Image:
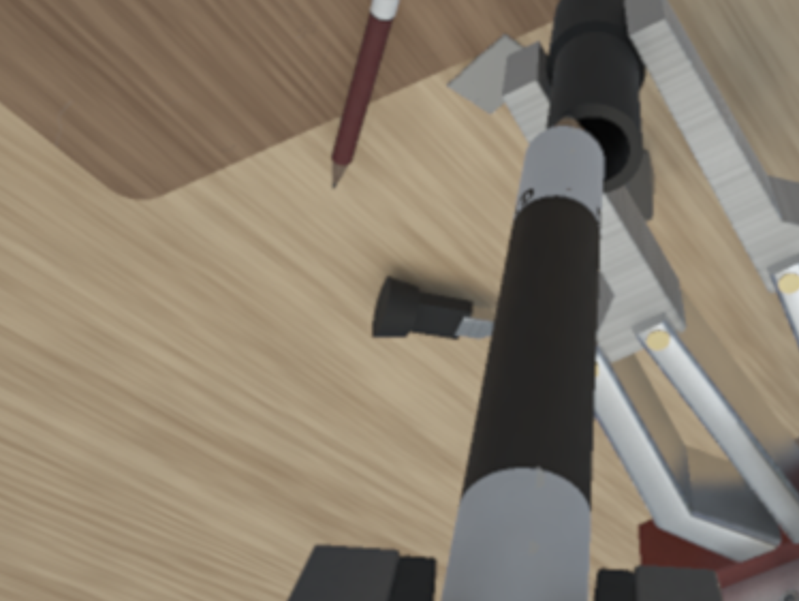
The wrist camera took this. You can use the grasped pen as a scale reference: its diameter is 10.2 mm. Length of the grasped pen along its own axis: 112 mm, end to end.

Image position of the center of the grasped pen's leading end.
(568, 118)

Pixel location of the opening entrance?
(593, 150)

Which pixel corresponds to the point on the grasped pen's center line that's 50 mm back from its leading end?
(544, 335)

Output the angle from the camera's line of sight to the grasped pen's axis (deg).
25 degrees

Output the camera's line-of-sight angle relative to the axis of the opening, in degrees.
25 degrees

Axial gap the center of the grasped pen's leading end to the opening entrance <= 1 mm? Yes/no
yes

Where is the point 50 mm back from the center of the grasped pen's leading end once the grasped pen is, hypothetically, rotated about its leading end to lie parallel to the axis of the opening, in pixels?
(549, 323)

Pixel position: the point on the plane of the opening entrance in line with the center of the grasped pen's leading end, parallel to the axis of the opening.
(569, 117)

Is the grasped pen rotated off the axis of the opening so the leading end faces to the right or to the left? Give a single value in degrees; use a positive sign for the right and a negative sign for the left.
0

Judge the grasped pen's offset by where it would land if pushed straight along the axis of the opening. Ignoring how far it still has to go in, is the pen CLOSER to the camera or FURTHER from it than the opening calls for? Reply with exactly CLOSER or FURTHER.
CLOSER

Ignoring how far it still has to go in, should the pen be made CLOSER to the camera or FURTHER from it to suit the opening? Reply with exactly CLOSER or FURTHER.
FURTHER

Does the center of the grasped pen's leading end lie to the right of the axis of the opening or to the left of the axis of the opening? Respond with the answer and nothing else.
left

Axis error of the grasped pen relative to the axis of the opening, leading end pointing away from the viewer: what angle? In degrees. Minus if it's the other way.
-2

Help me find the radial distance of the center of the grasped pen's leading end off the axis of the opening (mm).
6 mm

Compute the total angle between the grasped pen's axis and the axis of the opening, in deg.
2 degrees
